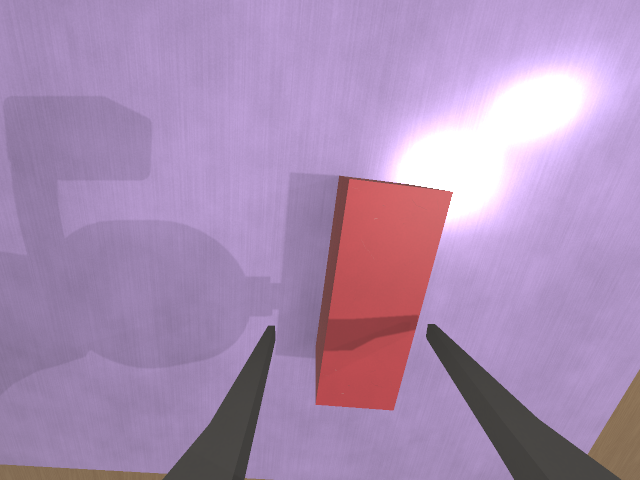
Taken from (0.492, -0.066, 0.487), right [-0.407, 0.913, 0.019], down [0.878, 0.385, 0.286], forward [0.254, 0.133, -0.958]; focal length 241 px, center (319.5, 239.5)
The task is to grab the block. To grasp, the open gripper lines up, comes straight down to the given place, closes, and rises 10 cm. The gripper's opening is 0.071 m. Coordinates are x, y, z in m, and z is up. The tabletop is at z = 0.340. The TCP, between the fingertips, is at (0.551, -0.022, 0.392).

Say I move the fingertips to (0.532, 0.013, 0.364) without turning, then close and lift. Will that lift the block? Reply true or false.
false

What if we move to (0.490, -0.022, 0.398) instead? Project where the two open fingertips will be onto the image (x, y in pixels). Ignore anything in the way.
(331, 215) and (518, 215)
